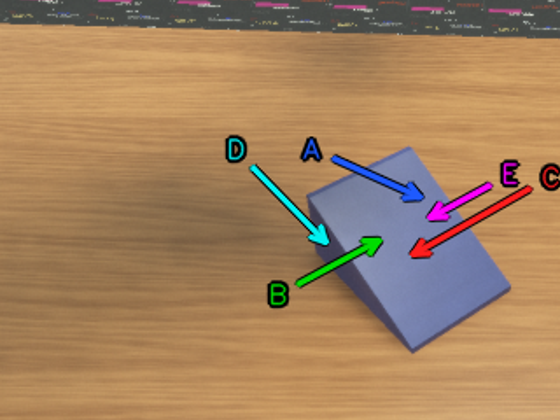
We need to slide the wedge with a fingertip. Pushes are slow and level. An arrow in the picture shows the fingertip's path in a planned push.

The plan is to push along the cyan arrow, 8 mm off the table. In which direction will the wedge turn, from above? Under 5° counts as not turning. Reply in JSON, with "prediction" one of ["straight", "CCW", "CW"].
{"prediction": "CCW"}
